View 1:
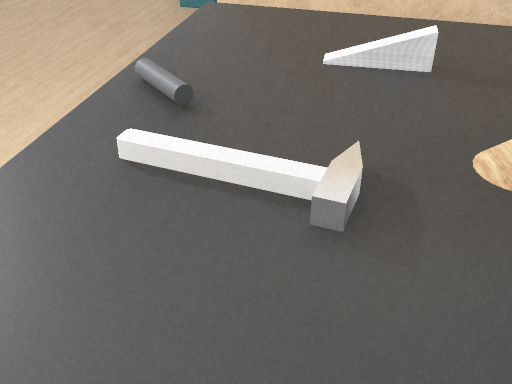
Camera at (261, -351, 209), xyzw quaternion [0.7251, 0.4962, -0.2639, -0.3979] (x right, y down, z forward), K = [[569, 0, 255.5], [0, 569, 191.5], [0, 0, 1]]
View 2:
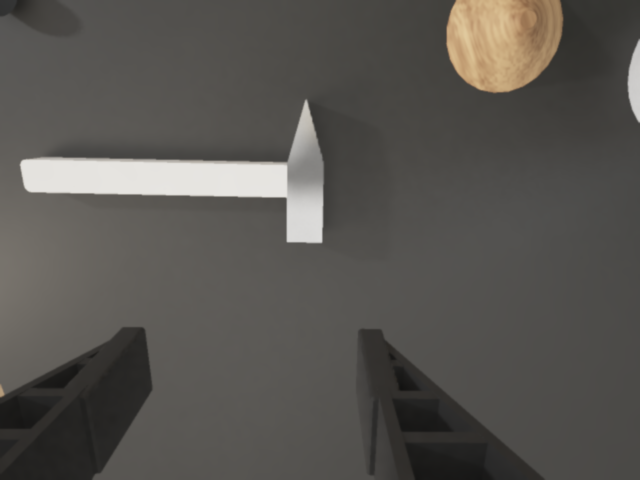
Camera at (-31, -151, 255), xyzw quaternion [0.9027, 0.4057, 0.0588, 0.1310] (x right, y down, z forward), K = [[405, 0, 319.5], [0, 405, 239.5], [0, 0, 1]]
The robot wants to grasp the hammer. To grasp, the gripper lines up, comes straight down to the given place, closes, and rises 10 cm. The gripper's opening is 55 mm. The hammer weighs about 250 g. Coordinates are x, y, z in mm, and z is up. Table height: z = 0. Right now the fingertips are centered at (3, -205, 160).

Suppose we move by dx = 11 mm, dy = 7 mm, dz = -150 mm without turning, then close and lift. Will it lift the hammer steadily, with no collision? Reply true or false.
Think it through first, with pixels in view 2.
Open fingertips: (267, 227) and (355, 228)
Their height above the table: 10 mm
Way in: clear.
The fingers overlap it by 11 mm from their tips.
Width at the pads: 21 mm
Once gripped, the pads press on it head-on.
Weight: about 250 g
Center of mass: (289, 184), 30 mm horizontally from the middle of where it's gripped
The pads can hold that.
Answer: true
